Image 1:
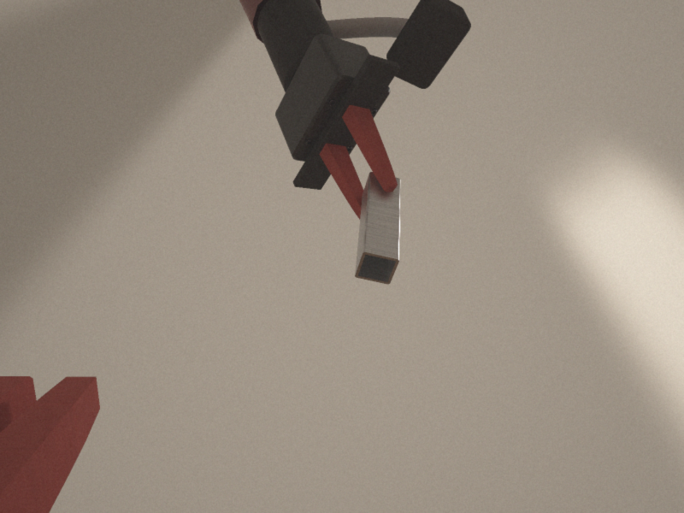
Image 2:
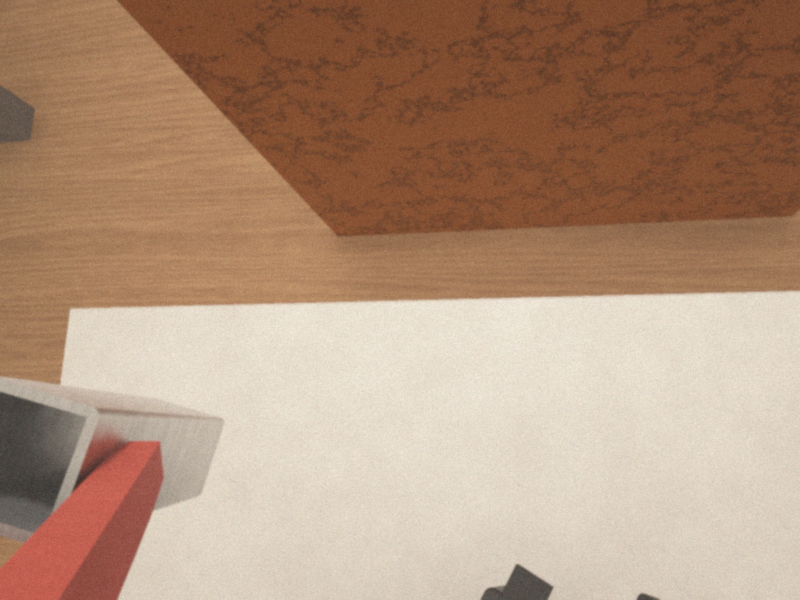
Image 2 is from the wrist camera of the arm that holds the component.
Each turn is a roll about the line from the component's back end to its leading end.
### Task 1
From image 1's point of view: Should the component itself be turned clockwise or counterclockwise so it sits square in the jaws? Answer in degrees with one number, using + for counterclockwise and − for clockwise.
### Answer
-16

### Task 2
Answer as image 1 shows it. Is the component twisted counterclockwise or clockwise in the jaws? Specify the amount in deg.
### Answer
16° counterclockwise

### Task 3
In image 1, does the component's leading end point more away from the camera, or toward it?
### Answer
toward

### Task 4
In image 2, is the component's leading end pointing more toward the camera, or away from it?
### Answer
away

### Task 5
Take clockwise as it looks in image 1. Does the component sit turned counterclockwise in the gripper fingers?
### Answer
yes
